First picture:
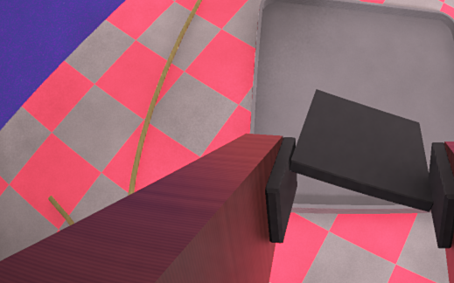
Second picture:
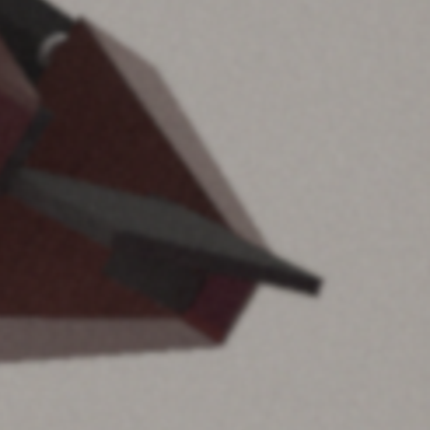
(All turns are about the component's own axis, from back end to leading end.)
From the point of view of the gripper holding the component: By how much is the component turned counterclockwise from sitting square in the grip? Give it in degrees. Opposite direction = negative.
-17

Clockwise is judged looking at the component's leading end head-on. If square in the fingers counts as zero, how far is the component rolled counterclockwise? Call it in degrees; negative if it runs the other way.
17

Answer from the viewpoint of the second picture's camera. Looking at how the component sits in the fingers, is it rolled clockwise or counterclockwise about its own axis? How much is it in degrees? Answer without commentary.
Counterclockwise, 17°
